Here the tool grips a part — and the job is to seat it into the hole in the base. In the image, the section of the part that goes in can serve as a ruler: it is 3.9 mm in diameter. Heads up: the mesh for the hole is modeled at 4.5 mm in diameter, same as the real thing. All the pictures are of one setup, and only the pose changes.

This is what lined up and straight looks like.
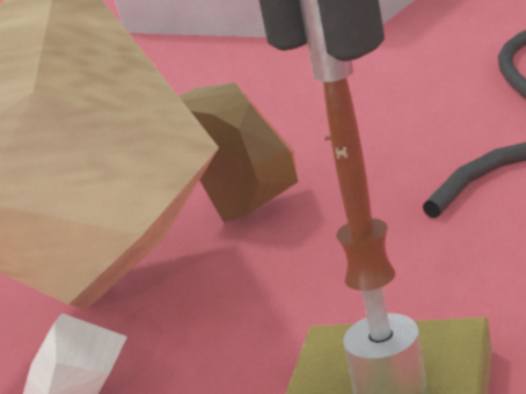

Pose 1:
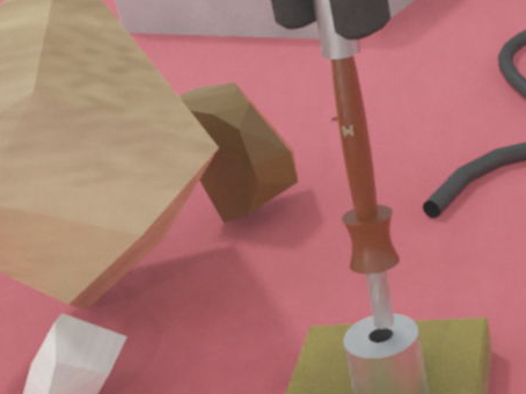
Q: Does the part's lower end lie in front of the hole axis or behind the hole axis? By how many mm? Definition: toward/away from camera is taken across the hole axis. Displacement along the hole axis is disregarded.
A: Behind, 1.0 mm
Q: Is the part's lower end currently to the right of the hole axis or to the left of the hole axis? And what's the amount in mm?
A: Right, 1.0 mm
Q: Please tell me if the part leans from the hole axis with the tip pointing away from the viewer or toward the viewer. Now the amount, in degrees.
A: Toward, 6°
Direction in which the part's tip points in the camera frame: [0.13, 0.96, 0.25]

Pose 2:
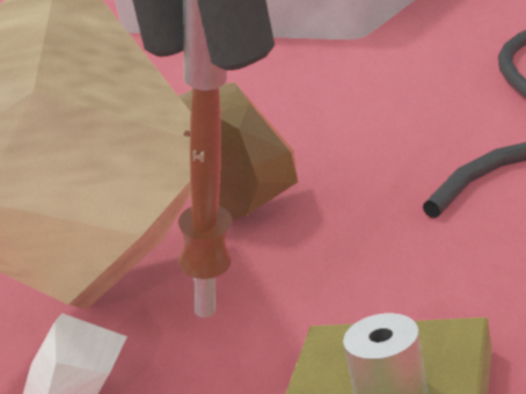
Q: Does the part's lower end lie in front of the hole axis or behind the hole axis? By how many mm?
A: Behind, 9.9 mm
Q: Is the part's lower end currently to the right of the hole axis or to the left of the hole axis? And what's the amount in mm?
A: Left, 31.1 mm
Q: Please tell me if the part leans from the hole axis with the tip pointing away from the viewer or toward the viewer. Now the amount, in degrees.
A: Away, 15°
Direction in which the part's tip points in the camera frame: [-0.11, 0.84, 0.54]

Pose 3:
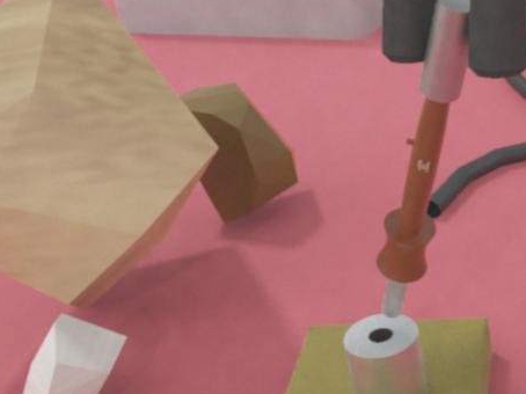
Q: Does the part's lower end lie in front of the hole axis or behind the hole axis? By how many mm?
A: Behind, 2.5 mm
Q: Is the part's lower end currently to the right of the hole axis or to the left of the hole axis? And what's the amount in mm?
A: Right, 2.8 mm
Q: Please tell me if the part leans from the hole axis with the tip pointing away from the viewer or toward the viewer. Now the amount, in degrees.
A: Away, 18°
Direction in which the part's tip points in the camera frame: [-0.16, 0.80, 0.57]

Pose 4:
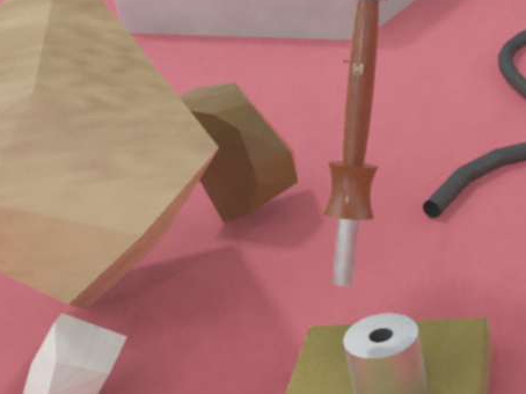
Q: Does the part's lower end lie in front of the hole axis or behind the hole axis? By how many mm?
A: Behind, 1.8 mm
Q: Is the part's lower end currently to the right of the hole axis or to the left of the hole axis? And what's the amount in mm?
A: Left, 5.3 mm
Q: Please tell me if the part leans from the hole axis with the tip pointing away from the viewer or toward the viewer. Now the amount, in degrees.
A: Toward, 19°
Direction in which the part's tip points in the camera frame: [-0.09, 1.00, 0.00]

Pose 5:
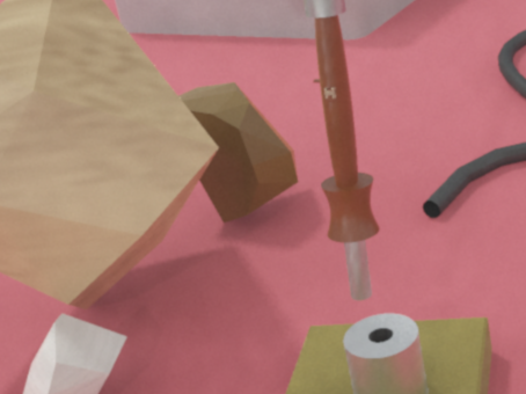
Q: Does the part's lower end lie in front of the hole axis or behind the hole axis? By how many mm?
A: In front, 2.4 mm
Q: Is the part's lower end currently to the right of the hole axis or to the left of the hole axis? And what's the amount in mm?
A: Left, 2.2 mm
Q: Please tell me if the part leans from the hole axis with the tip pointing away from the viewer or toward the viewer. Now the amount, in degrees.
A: Toward, 5°
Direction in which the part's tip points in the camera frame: [0.10, 0.96, 0.25]

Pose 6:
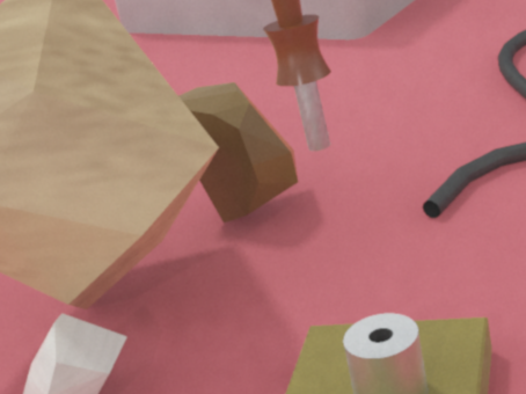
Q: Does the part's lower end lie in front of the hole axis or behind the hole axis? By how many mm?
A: In front, 4.1 mm
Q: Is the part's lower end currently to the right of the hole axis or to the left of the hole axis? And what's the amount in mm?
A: Left, 4.6 mm
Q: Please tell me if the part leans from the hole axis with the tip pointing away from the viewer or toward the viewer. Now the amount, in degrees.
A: Toward, 6°
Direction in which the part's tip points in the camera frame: [0.19, 0.95, 0.25]
